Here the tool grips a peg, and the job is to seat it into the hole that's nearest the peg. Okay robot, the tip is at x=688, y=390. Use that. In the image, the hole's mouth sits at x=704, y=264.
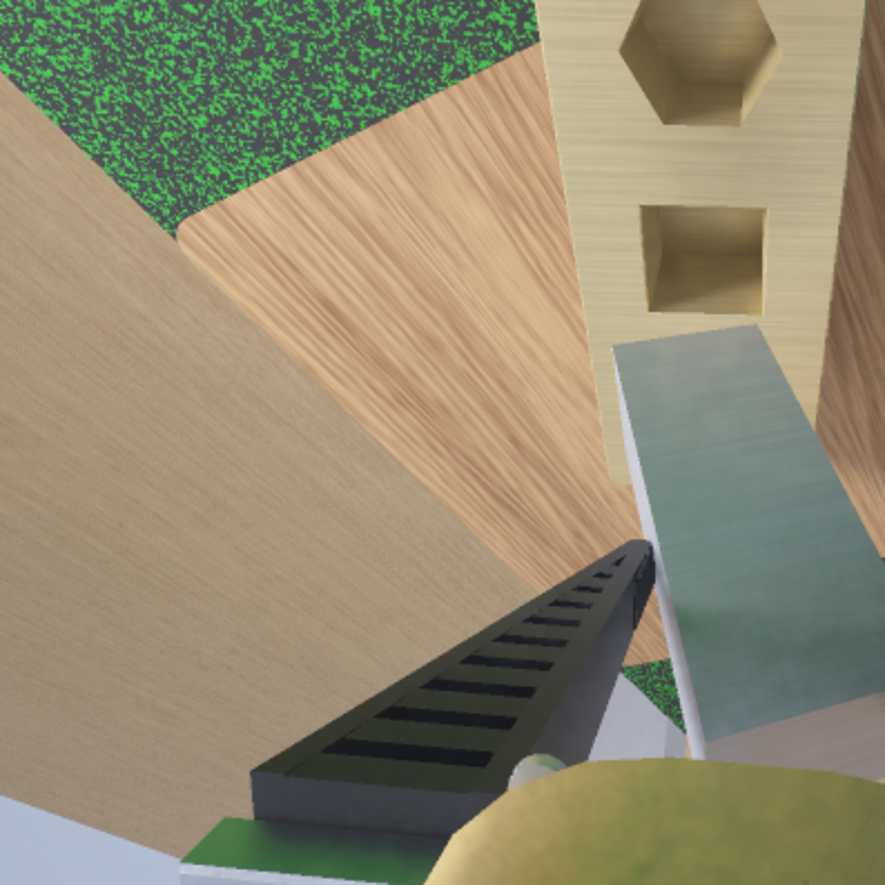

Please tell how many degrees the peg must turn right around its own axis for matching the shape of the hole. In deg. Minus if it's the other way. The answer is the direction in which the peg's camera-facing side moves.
0
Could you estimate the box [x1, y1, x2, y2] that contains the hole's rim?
[639, 206, 767, 316]
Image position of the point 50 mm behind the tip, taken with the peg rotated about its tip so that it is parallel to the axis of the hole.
x=668, y=552
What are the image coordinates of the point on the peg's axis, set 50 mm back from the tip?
x=742, y=545
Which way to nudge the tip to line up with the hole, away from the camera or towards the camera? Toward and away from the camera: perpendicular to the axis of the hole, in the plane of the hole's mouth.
Away
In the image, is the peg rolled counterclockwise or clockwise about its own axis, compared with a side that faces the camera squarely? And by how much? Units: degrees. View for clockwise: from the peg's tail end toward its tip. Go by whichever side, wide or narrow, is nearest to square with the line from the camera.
Clockwise, 13°
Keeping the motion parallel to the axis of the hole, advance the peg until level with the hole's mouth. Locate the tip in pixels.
x=705, y=259
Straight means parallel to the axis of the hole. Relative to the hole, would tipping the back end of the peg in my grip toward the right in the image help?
No
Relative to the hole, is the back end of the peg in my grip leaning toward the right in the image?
Yes
